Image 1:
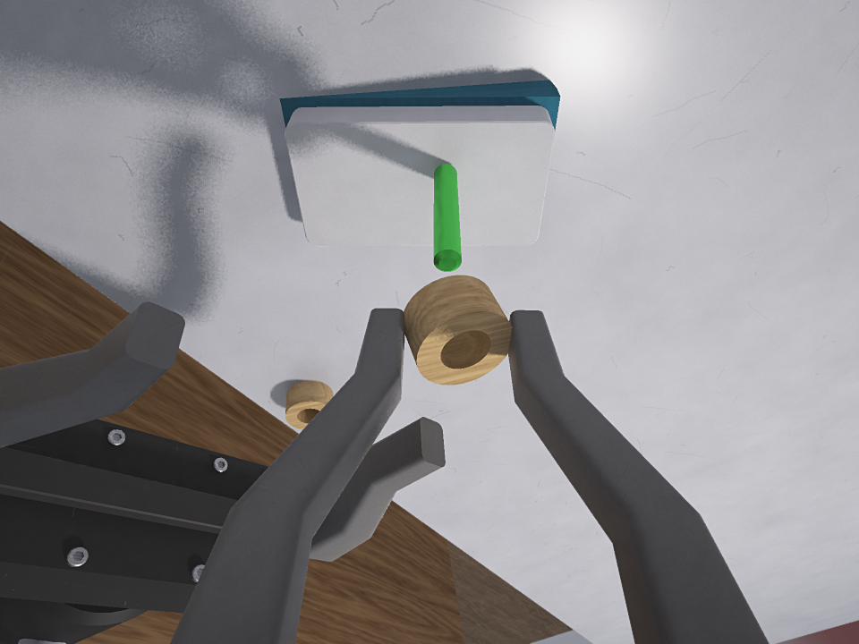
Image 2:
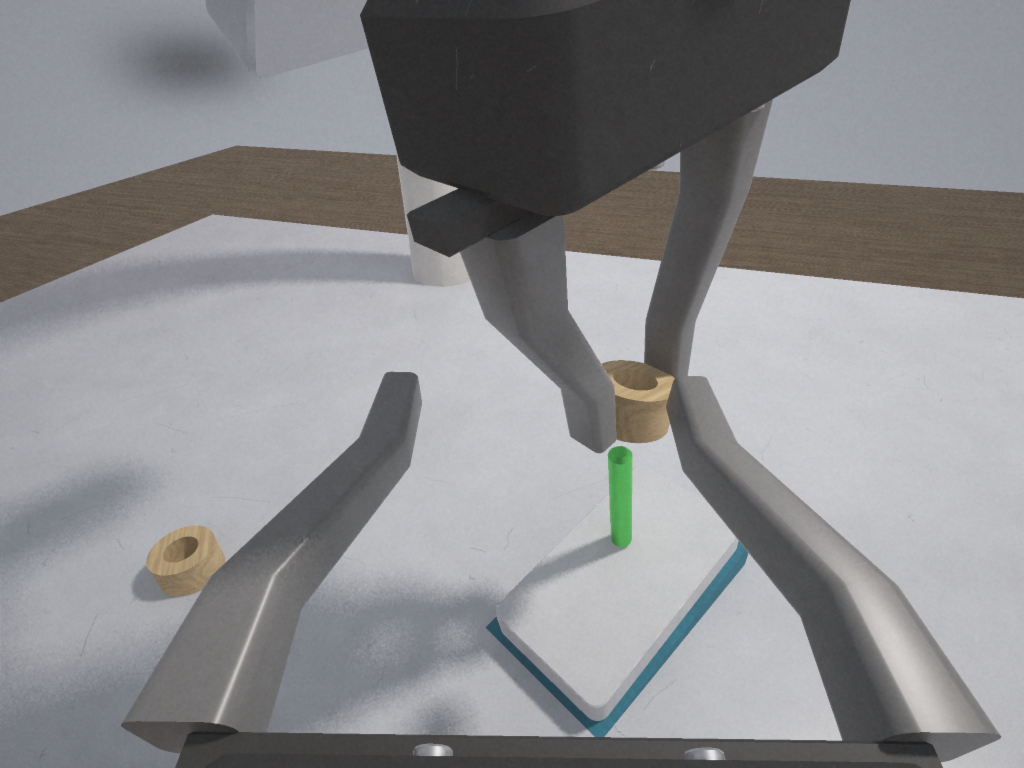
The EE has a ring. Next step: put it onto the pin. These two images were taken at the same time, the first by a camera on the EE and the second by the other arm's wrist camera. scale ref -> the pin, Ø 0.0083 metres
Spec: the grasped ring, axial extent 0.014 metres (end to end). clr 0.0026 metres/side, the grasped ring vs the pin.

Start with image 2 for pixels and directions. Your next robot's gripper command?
Tilt the ring's rear end 10° left and 14° toward the camera, pivoting on its leading end. Shift the ring 2 mm left and 2 mm away from the camera. Then slide it straight on.
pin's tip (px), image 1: (447, 264)
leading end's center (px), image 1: (447, 312)
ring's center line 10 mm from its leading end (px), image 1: (460, 338)
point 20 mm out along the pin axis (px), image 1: (448, 311)
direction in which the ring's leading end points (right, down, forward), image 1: [-0.29, -0.66, 0.69]
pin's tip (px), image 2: (620, 451)
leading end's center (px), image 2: (626, 420)
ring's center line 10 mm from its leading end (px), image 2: (632, 392)
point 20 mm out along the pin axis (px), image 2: (619, 409)
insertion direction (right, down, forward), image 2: [0.13, 0.74, 0.66]
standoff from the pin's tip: 17 mm
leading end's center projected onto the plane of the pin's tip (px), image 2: (626, 456)
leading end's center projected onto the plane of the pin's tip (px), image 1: (446, 272)
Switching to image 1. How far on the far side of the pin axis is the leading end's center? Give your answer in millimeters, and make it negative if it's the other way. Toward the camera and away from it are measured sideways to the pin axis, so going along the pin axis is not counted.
+3
